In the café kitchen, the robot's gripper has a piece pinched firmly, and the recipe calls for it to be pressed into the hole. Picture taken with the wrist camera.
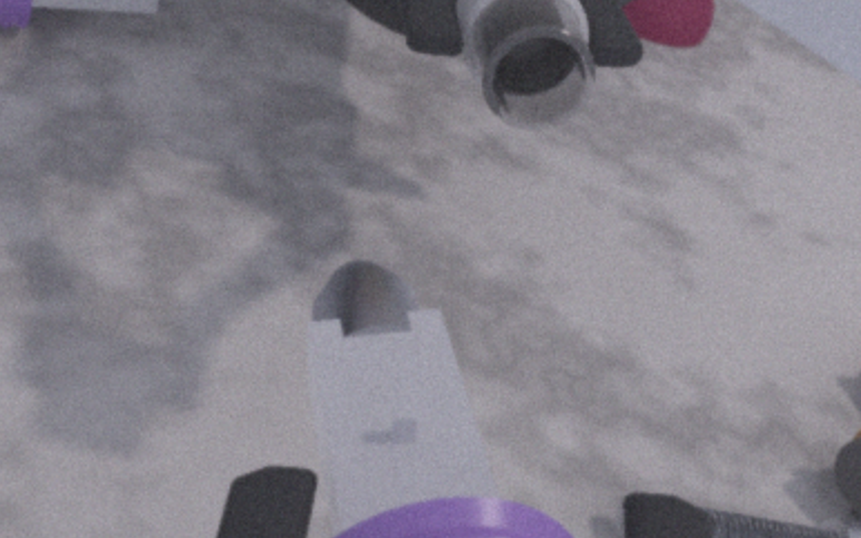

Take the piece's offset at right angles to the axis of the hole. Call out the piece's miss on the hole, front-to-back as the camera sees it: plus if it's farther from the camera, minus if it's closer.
+7.2 mm
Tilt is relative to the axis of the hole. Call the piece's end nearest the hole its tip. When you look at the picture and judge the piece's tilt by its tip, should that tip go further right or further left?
The tip should go further right.
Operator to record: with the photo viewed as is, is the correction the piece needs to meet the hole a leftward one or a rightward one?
Rightward
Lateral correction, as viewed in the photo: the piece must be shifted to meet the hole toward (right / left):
Right
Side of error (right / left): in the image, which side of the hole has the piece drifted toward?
Left
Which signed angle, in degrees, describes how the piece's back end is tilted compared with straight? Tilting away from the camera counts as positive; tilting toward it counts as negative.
+6°
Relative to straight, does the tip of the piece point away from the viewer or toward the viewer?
toward
